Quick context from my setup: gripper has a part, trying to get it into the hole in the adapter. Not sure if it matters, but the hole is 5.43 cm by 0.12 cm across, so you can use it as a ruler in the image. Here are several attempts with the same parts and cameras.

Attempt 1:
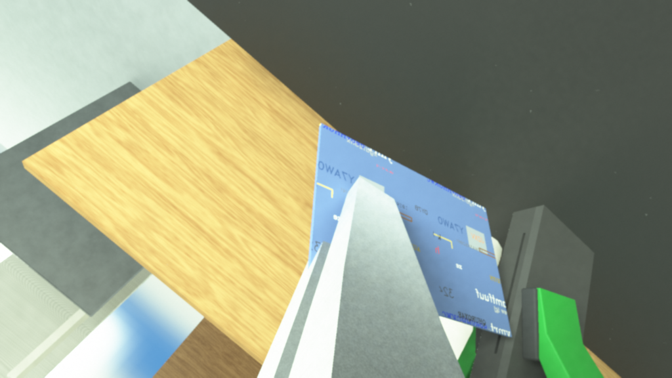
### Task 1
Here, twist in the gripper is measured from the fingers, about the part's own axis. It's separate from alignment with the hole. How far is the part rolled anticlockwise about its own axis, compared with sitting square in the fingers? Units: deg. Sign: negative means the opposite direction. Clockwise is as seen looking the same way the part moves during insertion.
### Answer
-26

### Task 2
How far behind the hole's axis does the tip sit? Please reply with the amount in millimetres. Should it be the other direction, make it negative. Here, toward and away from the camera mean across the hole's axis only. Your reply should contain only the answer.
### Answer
1.8

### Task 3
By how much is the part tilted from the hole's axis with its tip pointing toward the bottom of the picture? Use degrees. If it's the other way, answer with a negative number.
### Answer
-12

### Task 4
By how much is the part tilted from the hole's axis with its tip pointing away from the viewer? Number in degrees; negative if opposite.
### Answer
14

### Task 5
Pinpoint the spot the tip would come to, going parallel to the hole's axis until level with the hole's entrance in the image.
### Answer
(513,281)

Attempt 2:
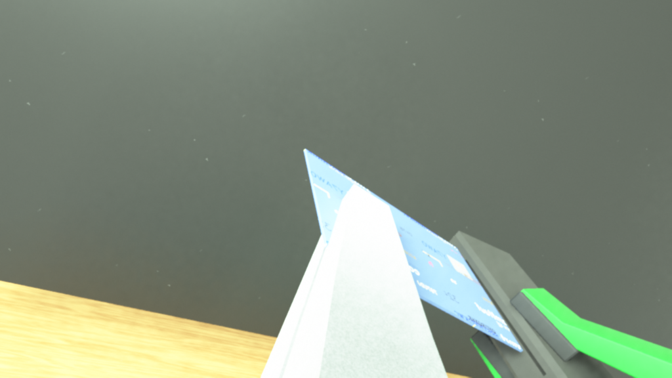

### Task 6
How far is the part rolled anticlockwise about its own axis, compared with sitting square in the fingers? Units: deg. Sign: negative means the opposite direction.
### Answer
0

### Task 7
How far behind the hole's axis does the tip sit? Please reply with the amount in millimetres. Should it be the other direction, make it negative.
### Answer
6.7

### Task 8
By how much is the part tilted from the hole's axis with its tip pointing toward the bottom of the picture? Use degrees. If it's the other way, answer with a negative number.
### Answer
8

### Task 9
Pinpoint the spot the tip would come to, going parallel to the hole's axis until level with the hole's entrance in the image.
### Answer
(488,294)

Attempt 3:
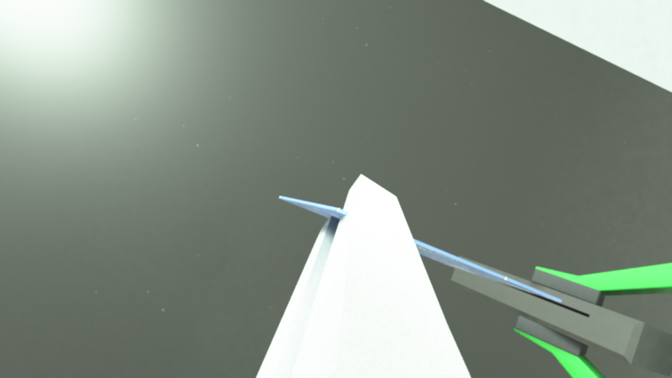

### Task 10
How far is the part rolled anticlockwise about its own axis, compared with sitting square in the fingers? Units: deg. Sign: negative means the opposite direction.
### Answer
31

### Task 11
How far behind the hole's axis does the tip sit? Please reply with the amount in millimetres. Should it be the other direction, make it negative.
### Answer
-7.9

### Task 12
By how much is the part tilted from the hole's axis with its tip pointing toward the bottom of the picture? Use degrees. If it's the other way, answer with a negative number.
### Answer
0

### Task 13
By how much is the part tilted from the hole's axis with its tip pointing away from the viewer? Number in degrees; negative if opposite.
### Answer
-8

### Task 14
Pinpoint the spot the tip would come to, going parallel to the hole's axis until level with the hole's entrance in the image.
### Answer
(542,298)

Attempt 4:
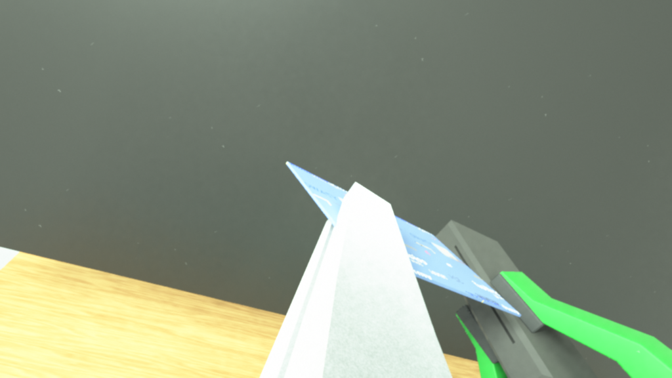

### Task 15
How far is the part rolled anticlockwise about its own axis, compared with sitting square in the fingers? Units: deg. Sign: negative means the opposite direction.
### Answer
10

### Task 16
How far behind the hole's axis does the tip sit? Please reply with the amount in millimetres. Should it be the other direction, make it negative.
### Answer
-3.6

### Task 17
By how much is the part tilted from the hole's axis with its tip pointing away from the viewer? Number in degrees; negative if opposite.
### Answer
8

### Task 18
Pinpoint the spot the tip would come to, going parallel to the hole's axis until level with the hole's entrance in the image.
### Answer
(491,279)

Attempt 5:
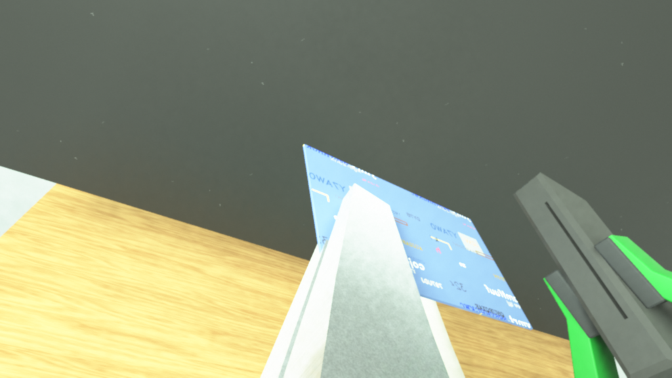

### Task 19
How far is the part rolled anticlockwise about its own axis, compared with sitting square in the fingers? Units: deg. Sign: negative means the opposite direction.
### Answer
-7

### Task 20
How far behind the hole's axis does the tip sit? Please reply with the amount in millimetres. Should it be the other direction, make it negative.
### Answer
16.3

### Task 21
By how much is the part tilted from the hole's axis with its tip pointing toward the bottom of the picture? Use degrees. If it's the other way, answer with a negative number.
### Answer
-1

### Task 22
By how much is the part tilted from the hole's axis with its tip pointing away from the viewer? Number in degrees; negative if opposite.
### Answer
0

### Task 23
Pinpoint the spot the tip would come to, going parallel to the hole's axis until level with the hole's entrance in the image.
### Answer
(524,278)

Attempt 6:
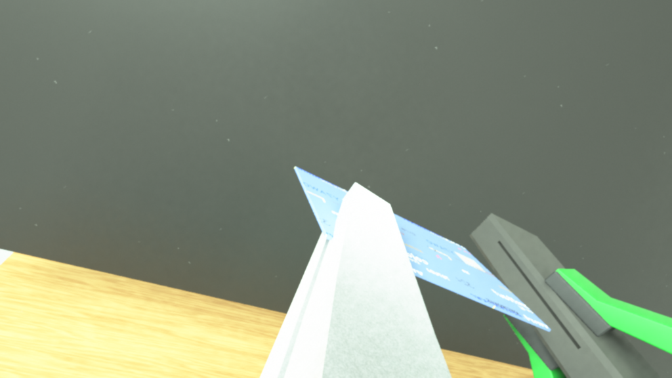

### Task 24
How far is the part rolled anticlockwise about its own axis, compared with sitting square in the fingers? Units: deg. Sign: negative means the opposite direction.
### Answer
11

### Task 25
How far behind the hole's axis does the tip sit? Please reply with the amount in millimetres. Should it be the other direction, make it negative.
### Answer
1.7

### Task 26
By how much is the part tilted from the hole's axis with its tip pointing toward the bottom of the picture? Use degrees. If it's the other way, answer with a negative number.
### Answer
2

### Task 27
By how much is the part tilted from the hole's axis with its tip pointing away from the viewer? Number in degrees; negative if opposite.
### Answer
-6

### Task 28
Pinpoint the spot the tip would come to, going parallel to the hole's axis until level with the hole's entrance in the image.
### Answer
(527,293)

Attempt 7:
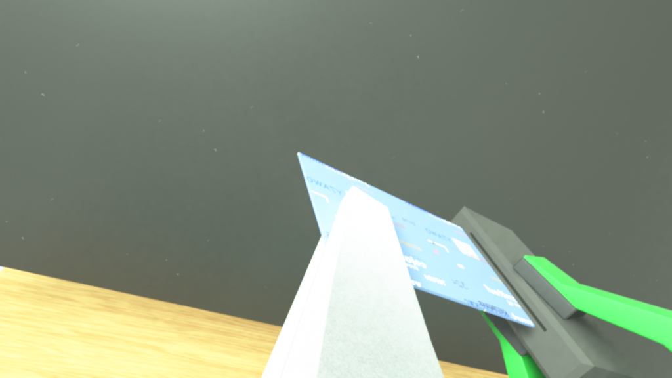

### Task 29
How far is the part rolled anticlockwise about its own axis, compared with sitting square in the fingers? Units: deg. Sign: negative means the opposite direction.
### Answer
0

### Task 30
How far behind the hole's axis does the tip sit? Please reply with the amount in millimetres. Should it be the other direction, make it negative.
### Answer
0.0

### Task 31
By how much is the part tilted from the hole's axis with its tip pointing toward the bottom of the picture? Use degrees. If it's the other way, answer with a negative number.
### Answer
0

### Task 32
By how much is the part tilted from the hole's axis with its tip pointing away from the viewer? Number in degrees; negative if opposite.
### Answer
0

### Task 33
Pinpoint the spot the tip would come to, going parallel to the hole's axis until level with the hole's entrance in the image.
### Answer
(502,275)
